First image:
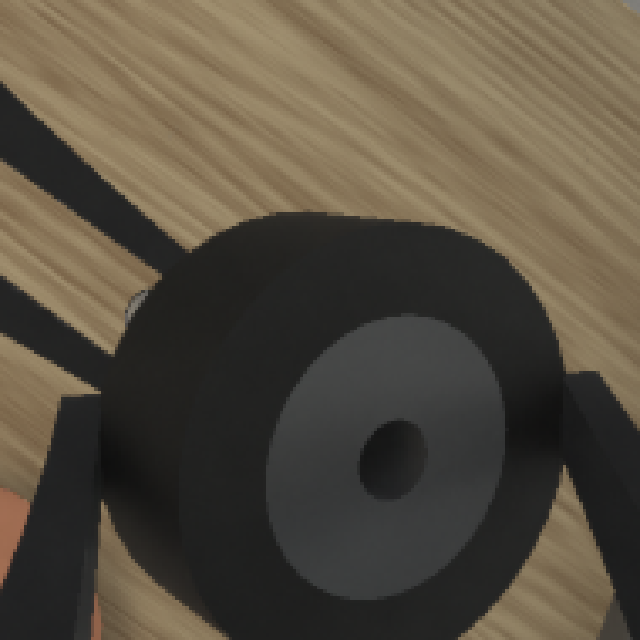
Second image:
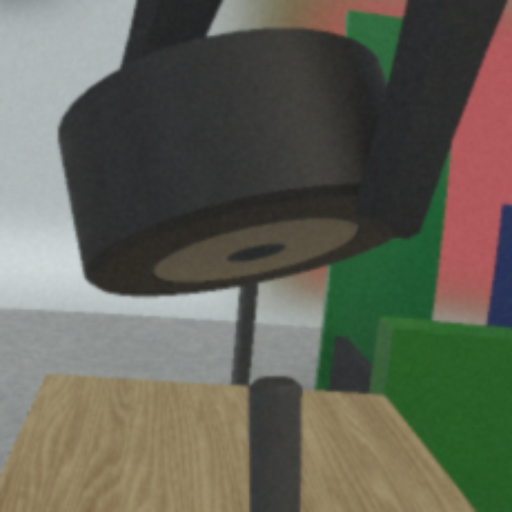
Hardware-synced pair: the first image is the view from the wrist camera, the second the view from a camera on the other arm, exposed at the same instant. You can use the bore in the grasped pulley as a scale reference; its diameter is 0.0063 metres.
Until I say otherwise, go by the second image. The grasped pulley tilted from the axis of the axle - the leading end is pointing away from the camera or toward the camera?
toward

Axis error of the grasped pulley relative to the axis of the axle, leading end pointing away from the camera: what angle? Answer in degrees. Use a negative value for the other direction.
-19

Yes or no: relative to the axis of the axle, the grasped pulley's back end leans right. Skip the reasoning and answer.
no

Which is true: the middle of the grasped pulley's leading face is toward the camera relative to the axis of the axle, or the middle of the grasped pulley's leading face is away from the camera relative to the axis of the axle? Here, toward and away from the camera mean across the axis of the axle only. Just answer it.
away

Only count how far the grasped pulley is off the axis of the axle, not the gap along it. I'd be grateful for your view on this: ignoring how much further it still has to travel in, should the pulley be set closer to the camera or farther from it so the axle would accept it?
closer
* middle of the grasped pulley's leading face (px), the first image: [286, 418]
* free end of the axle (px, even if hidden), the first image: [228, 390]
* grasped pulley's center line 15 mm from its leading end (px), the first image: [385, 457]
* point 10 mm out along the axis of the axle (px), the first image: [241, 402]
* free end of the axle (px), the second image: [275, 381]
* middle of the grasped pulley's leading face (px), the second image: [256, 253]
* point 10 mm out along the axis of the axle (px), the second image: [273, 283]
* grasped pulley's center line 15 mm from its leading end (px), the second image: [224, 120]
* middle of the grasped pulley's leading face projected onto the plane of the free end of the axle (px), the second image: [259, 373]
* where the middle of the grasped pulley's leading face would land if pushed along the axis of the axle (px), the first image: [265, 400]

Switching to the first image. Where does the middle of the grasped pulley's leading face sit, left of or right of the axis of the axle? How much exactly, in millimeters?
right, 4 mm

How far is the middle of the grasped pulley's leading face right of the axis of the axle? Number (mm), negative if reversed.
+4

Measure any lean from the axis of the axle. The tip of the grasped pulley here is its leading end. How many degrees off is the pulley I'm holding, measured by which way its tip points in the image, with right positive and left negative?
-21°
